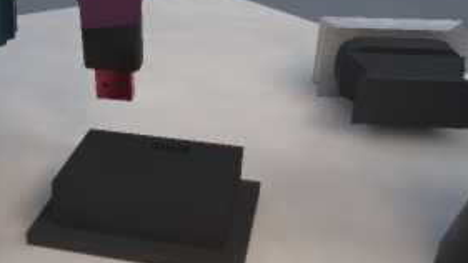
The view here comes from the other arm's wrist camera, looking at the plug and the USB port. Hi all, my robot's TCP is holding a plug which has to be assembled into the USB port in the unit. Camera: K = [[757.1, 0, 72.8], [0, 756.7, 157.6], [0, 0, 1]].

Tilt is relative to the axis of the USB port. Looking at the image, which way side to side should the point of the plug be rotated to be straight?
Left
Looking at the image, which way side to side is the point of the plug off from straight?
Right
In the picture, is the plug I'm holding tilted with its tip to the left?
No
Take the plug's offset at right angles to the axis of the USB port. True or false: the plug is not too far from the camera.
False
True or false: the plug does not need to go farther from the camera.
True
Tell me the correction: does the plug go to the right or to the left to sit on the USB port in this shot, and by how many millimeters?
To the right, 17.8 millimeters
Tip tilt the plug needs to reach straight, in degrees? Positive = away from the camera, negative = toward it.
-10°
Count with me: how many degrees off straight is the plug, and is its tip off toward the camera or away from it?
10 degrees, away from the camera.
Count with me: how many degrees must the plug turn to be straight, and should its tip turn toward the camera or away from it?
10 degrees, toward the camera.
